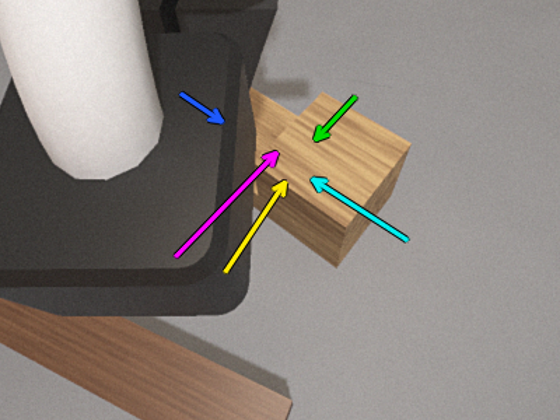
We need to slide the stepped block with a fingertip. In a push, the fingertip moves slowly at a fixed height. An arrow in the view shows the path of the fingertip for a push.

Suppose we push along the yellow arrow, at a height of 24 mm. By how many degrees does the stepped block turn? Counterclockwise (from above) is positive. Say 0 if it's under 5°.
0
